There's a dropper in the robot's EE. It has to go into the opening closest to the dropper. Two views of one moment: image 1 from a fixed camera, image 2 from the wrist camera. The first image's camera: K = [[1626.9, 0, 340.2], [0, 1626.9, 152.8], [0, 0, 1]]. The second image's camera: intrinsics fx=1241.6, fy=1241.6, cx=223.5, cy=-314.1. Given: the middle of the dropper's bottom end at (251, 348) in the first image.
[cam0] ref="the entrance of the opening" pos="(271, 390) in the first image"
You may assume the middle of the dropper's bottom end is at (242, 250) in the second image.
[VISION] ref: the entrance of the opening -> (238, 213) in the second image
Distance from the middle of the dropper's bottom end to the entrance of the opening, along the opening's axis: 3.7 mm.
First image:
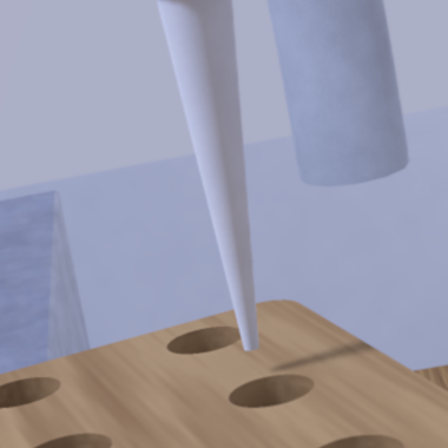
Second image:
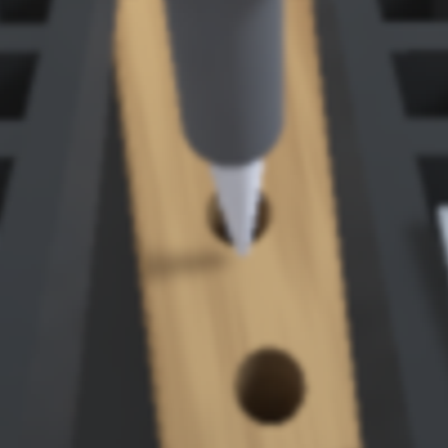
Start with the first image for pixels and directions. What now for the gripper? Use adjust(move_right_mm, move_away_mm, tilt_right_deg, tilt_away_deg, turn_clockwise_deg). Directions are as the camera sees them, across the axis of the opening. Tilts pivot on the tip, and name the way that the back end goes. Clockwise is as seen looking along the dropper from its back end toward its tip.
adjust(1.6, -7.7, -1, -3, 0)
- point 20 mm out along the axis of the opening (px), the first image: (245, 246)
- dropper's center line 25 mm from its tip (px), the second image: (237, 191)
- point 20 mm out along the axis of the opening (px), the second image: (237, 160)
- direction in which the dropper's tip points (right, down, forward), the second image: [0.04, 0.69, 0.72]
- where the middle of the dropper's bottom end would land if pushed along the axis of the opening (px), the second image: (242, 259)
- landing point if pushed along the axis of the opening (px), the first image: (256, 373)
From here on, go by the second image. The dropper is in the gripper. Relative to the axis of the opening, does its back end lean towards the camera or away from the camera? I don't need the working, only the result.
towards
